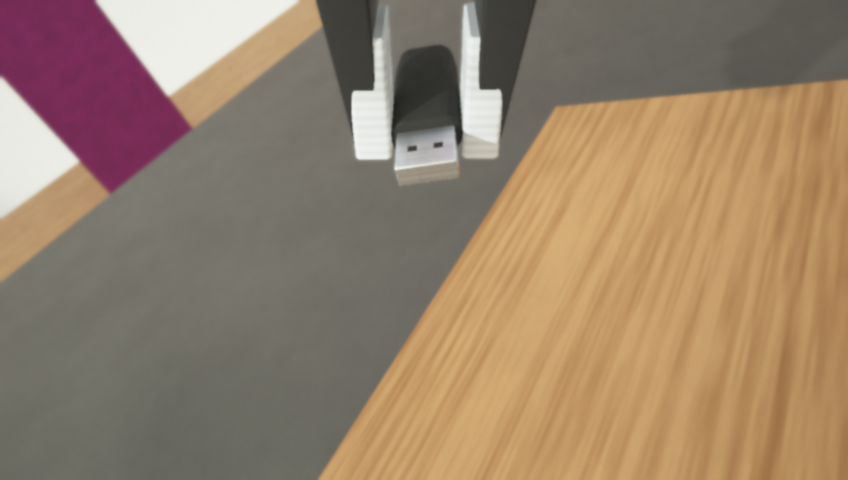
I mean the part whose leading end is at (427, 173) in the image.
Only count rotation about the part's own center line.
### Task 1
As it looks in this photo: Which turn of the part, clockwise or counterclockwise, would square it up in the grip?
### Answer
clockwise
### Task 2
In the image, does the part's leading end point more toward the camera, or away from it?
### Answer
toward
